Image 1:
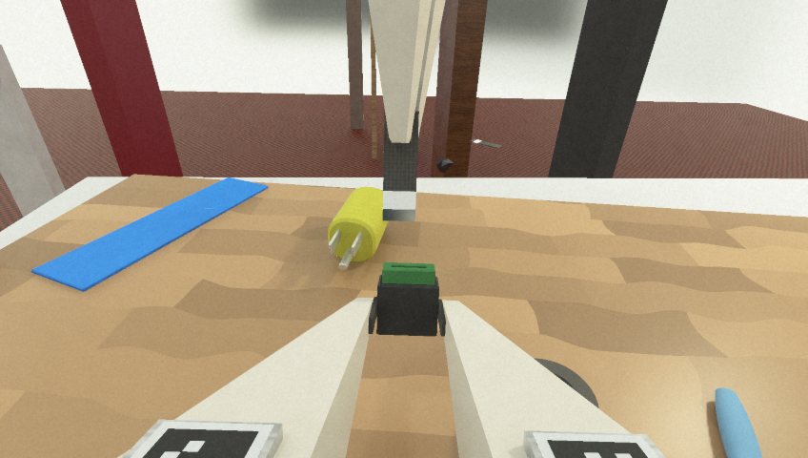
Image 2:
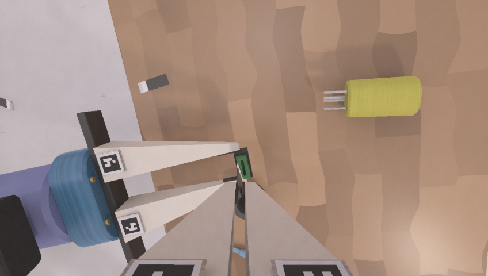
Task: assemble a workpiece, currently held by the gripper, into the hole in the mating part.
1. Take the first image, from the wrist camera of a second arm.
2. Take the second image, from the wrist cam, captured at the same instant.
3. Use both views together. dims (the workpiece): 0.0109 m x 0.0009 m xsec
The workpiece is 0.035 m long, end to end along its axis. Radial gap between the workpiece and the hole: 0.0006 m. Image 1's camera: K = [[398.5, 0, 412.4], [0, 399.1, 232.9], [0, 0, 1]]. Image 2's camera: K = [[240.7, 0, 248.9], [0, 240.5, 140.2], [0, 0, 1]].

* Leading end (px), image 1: (398,220)
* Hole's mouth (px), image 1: (409,266)
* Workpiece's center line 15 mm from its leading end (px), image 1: (400,175)
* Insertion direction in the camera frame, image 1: [-0.03, 0.97, 0.24]
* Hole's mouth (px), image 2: (243,168)
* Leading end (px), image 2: (240,170)
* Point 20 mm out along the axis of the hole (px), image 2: (243,176)
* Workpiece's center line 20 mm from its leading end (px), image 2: (239,180)
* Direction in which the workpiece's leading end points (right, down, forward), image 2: [-0.03, -0.19, 0.98]
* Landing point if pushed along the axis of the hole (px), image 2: (240,163)
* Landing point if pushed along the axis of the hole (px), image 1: (397,267)

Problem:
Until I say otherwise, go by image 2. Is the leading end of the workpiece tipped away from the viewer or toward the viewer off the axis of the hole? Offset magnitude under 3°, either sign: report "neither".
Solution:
neither

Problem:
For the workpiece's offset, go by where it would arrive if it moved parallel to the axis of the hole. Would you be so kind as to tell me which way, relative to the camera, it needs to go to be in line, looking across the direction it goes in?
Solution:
Away from the camera

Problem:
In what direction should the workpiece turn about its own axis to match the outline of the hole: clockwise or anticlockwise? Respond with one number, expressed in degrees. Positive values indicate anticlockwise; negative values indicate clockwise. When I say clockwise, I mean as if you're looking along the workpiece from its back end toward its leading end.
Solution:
-5

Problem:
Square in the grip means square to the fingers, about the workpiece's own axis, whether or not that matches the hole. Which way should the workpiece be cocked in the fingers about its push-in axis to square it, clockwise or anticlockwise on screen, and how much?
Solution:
clockwise, 18°
